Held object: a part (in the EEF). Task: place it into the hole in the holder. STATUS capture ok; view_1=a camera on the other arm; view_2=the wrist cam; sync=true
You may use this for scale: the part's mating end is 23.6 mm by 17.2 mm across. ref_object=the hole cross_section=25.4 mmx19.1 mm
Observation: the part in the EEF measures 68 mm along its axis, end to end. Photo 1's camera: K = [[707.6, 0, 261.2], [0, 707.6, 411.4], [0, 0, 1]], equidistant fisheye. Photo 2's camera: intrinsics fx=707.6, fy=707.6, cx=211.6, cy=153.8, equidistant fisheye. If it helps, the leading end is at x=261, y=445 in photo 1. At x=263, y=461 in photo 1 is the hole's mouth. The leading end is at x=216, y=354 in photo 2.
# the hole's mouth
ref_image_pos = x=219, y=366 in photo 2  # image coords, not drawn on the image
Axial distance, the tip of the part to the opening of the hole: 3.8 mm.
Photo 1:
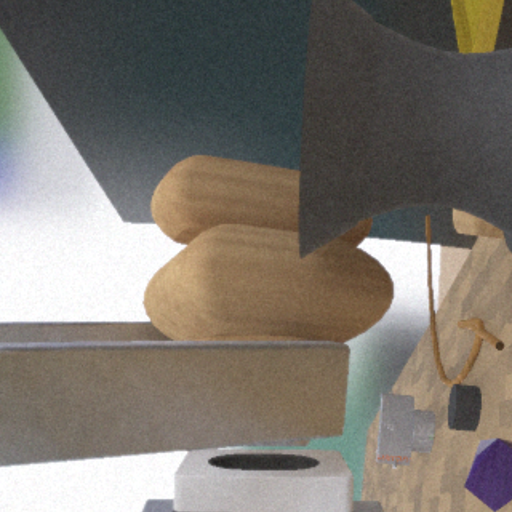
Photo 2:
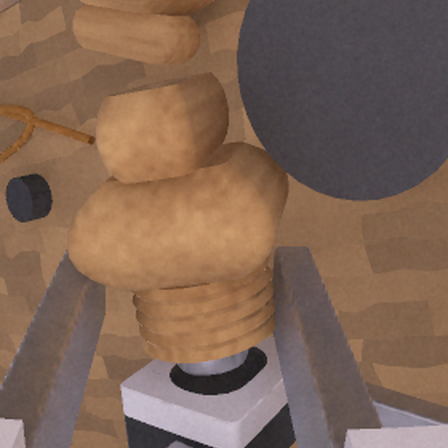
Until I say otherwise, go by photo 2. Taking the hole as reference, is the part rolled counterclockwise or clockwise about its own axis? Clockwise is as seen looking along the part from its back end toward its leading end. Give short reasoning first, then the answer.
Across its leading end, its midline runs from x=184, y=357 to x=248, y=351
Matched to the hole, that would run from x=189, y=351 to x=243, y=357
So it's rolled about 23° counterclockwise
Answer: counterclockwise

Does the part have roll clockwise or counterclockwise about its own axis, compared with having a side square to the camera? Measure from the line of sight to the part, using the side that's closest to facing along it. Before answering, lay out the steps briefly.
Across its leading end, its midline runs from x=184, y=357 to x=248, y=351
Square to the camera, that would run from x=183, y=360 to x=248, y=348
So it's rolled about 14° clockwise
Answer: clockwise

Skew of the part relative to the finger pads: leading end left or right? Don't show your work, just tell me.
right

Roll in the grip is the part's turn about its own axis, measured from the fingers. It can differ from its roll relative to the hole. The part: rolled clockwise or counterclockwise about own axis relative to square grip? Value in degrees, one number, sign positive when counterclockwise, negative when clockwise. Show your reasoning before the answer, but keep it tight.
Across its leading end, its midline runs from x=184, y=357 to x=248, y=351
Square in the fingers, that would run from x=183, y=359 to x=248, y=348
So it's rolled about 11° clockwise
Answer: -11

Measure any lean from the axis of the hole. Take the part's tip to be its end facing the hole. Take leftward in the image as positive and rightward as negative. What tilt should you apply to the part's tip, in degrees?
8°

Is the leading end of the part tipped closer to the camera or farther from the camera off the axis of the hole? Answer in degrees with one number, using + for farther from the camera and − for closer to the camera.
-5

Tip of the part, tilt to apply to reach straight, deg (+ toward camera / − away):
-5°
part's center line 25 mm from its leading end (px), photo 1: x=262, y=343
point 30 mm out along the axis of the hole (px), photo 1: x=265, y=337
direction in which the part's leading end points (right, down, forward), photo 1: [-0.01, 1.00, -0.04]
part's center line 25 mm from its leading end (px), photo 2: x=197, y=261
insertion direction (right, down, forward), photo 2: [0.04, 0.97, 0.23]
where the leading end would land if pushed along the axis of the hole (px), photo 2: x=216, y=367
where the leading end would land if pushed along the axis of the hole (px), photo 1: x=261, y=461

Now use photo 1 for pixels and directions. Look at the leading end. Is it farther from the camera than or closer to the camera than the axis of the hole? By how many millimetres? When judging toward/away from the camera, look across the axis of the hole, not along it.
0.4 mm farther

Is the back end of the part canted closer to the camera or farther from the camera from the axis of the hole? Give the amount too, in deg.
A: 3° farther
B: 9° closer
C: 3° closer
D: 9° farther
D
